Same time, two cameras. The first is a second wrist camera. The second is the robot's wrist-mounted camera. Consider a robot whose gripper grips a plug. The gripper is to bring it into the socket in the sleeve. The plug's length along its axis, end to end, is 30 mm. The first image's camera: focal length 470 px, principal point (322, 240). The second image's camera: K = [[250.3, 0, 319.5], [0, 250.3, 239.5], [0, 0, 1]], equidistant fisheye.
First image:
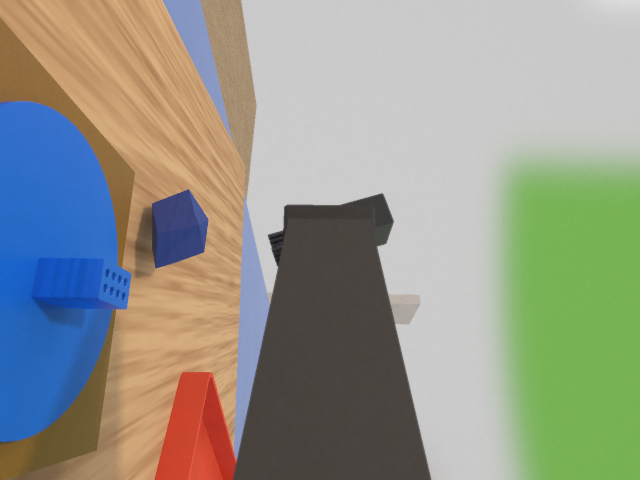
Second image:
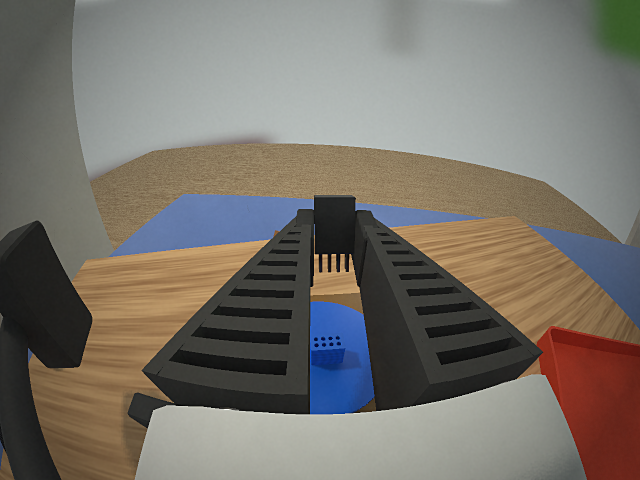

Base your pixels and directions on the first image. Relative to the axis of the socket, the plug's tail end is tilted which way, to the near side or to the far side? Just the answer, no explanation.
far side
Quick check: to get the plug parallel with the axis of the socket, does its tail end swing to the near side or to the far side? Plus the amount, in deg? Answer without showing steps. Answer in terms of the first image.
near side, 3.8°
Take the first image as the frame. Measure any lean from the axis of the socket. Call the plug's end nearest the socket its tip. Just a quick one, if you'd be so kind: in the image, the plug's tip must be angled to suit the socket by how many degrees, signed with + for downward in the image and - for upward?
-16.9°
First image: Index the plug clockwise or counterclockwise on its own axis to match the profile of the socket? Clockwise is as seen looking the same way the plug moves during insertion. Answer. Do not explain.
counterclockwise
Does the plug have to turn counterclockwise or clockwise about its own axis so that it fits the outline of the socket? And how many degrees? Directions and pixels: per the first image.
counterclockwise, 4.0°
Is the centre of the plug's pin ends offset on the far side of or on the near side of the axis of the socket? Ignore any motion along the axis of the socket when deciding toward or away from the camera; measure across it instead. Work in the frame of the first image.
far side
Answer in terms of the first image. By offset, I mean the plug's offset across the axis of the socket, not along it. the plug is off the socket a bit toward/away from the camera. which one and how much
away, 4.0 mm
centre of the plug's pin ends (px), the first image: (272, 251)
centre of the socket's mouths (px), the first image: (116, 285)
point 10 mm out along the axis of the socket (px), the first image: (158, 285)
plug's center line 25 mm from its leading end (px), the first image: (368, 224)
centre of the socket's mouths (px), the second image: (327, 341)
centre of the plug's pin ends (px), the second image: (333, 270)
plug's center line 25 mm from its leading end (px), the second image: (334, 208)
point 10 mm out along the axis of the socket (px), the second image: (328, 329)
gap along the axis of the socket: 36.5 mm
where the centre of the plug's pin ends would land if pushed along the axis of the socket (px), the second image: (329, 325)
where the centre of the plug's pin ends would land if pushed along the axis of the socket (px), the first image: (124, 248)
